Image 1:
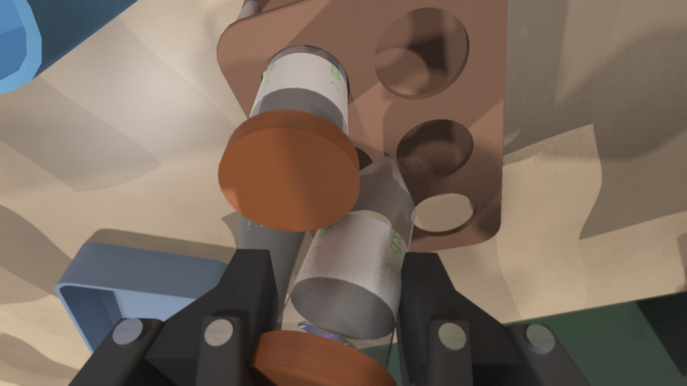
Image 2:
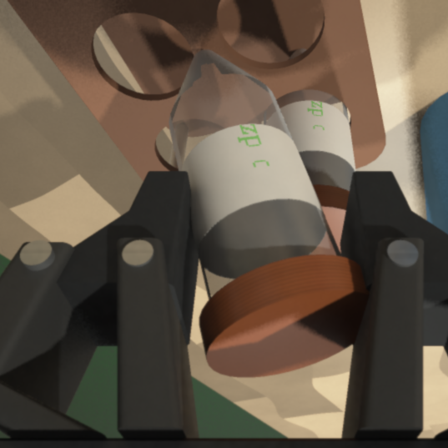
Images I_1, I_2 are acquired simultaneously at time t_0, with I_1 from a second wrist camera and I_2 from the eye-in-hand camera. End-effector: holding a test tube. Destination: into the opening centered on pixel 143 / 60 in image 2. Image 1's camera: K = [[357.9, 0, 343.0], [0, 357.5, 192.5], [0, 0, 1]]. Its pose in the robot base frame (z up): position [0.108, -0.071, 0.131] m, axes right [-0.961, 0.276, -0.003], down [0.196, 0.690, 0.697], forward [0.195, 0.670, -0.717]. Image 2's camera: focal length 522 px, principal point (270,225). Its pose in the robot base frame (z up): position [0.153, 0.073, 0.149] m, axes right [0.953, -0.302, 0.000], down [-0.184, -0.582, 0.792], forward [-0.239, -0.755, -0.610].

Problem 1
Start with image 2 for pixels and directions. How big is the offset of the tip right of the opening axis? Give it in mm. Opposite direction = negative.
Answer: +14.5
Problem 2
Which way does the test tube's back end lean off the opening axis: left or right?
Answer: right
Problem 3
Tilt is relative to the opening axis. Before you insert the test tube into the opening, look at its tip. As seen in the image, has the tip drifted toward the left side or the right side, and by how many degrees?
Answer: The left side, 15.1 degrees
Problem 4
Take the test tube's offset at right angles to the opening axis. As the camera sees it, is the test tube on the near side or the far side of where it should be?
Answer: the near side
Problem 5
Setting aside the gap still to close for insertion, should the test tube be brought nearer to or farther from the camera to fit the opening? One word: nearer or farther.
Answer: farther
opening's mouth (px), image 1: (434,151)
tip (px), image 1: (386,163)
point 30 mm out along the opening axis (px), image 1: (453,218)
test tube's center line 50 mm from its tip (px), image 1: (347,290)
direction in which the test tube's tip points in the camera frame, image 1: [0.27, -0.65, 0.71]
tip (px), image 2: (205,60)
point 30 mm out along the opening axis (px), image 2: (123,143)
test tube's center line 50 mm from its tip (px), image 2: (256,219)
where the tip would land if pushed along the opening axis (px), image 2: (206,51)
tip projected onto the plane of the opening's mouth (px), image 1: (385,156)
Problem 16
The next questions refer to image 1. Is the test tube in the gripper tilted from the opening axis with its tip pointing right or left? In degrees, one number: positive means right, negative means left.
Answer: +14.1
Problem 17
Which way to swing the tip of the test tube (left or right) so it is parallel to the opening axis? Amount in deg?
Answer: left, 14.1°
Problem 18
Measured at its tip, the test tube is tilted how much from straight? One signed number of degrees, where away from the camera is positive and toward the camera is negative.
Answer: +6.4°
